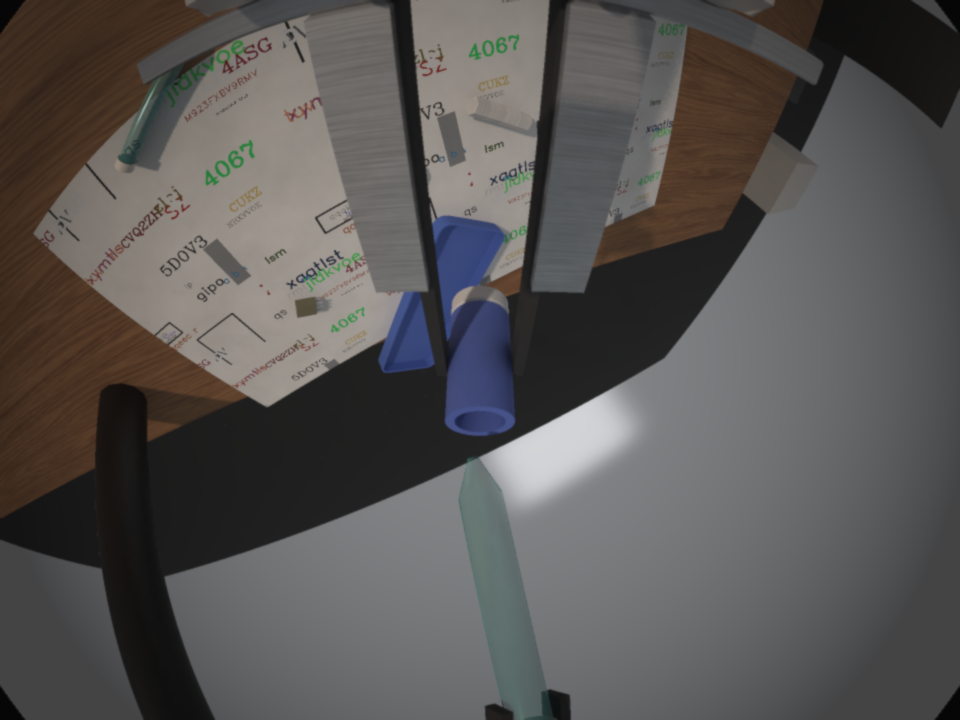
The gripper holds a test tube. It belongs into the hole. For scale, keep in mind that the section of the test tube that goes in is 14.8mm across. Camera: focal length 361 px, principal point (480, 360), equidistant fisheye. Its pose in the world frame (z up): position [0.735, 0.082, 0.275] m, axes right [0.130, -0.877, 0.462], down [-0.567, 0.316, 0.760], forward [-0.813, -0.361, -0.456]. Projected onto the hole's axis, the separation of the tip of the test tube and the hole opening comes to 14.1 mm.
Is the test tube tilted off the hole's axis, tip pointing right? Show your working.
Tip at (473, 458)
50 mm back along its center line: (503, 602)
If it were straight, that would be at (472, 607)
The difference has a component of 31.3 px right
At about 3.26 px/mm, that's 31.3 / 3.26 = 9.6 mm
Its back end leans asin(9.6 / 50) = 11° that way, so its tip points left
So: No

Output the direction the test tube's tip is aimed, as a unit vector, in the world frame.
[0.06, -0.28, -0.96]

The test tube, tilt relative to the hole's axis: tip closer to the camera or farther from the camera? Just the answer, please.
Closer

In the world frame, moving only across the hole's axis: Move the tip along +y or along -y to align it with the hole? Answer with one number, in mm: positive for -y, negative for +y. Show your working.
Move right ≈ 2.4 mm, along [0.12, -0.88, 0.46]
Move farther from the camera ≈ 0.9 mm, along [-0.99, -0.11, 0.05]
y: 2.4 × -0.88 + 0.9 × -0.11 = -2.2 mm
So: +2.2

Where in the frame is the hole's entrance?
(480, 422)

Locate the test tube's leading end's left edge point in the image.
(467, 459)

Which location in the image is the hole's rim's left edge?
(454, 422)

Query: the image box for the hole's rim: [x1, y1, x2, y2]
[454, 411, 505, 432]

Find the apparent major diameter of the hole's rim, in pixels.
51

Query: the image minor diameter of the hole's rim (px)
21

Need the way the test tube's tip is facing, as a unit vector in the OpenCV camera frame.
[-0.19, -0.85, 0.49]

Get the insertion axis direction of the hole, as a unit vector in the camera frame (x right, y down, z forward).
[0.00, -0.82, 0.57]

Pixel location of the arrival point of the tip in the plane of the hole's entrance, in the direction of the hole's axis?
(473, 421)

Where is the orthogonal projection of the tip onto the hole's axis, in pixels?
(480, 459)
